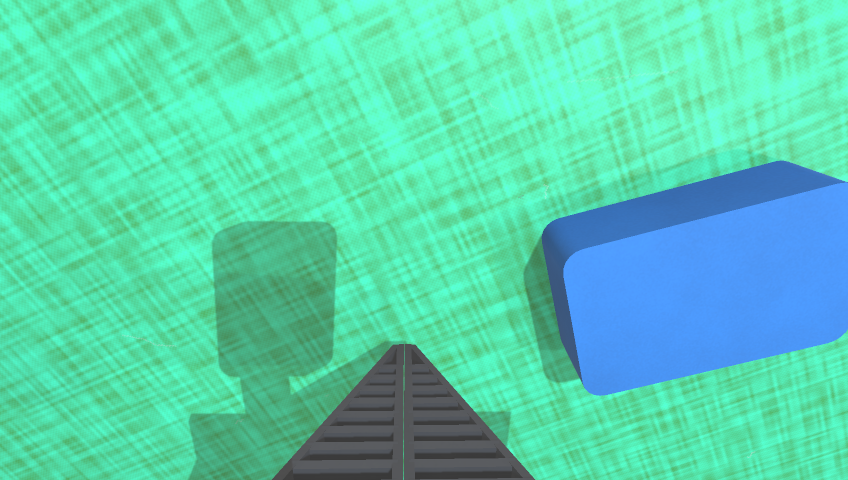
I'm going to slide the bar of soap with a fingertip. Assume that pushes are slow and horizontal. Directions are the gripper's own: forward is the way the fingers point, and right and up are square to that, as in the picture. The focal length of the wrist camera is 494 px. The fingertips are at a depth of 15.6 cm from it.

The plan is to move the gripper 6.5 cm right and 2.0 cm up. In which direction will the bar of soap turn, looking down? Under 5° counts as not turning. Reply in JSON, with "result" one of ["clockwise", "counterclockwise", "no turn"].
{"result": "no turn"}
